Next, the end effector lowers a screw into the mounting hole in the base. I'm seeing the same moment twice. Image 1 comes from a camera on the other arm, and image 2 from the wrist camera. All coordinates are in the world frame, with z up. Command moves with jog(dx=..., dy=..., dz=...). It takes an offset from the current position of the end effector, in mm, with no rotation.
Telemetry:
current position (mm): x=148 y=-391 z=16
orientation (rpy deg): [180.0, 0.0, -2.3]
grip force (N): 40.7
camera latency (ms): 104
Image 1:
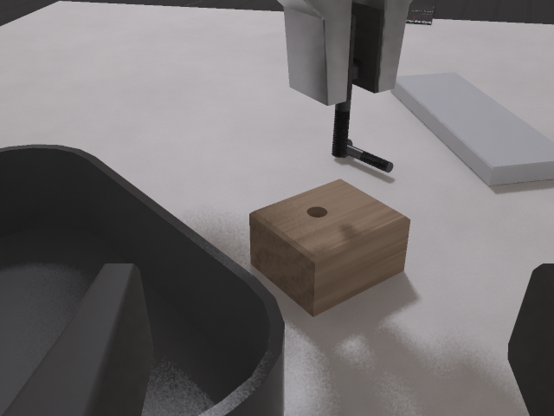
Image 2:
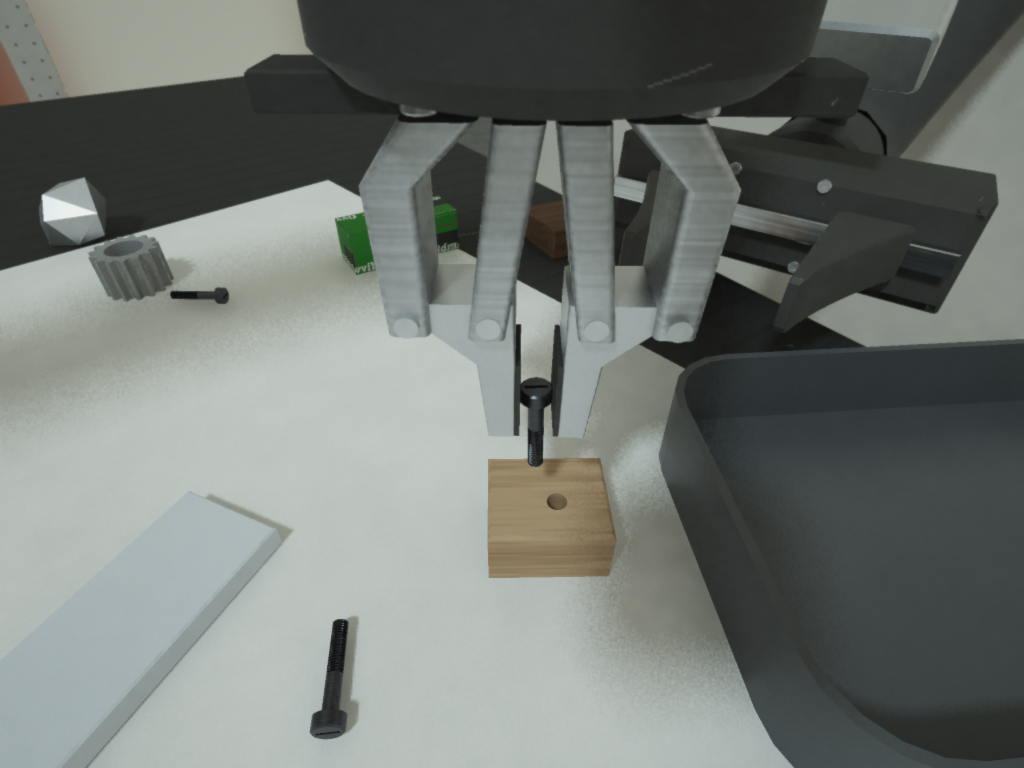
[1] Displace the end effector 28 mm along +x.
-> jog(dx=28, dy=0, dz=0)
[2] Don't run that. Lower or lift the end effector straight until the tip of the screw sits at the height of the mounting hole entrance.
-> jog(dx=0, dy=0, dz=-15)
